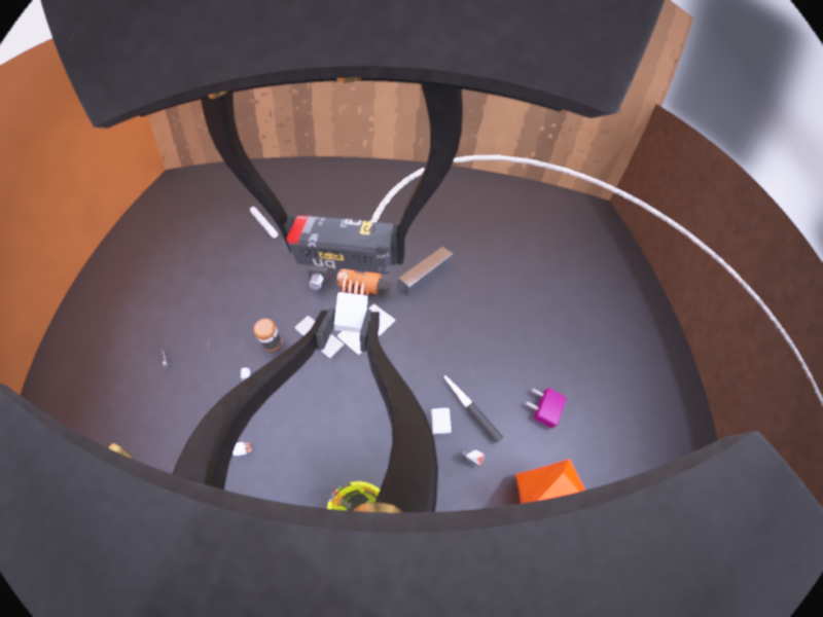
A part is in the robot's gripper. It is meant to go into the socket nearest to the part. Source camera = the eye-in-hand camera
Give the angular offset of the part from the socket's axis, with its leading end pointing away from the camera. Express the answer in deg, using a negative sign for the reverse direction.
-0.2
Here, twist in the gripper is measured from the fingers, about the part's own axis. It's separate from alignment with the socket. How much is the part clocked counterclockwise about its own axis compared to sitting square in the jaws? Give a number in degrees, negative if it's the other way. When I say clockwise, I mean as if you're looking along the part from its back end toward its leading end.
-13.9
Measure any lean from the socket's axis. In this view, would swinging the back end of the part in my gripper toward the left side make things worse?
No
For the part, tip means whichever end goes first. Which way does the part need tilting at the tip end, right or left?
Right
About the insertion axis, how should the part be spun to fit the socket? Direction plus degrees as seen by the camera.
CCW 13.6°
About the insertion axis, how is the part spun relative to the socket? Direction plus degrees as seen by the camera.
CW 13.6°
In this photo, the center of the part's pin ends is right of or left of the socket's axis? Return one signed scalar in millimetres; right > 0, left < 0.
-1
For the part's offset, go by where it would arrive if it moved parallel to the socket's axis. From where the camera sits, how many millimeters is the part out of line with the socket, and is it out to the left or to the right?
1 mm, to the left
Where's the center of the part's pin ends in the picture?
(353, 282)
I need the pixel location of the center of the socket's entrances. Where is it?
(362, 259)
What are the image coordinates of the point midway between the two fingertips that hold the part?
(351, 315)
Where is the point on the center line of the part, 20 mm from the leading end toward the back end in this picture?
(349, 328)
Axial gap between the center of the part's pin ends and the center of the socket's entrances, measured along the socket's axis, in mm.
11 mm
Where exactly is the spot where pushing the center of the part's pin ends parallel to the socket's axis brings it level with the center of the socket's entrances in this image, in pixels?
(359, 260)
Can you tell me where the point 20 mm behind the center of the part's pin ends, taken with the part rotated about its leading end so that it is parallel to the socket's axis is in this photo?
(342, 326)
